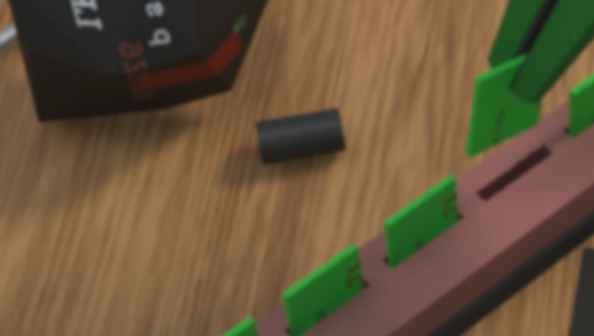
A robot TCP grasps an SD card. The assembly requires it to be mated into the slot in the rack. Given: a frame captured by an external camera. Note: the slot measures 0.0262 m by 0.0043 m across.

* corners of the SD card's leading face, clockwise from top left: (465, 153), (533, 120), (537, 125), (469, 158)
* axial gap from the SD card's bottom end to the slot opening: 20.1 mm
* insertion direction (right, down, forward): [-0.04, 0.62, 0.78]
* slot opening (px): (514, 172)
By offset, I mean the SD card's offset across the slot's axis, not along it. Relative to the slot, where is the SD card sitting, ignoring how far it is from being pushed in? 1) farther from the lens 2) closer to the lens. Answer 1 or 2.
2
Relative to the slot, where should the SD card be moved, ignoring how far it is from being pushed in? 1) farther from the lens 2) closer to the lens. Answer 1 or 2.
1
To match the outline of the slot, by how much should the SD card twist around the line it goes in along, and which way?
Anticlockwise, 5°.
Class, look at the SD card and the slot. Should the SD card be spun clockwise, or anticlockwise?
anticlockwise
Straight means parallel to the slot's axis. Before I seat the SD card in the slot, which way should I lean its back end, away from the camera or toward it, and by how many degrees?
Toward the camera, by 5 degrees.
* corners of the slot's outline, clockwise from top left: (475, 192), (543, 144), (552, 152), (485, 201)
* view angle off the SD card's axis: 42°
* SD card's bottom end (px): (502, 139)
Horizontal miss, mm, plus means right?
-3.4 mm
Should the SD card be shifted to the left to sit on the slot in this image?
No
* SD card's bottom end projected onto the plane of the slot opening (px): (503, 180)
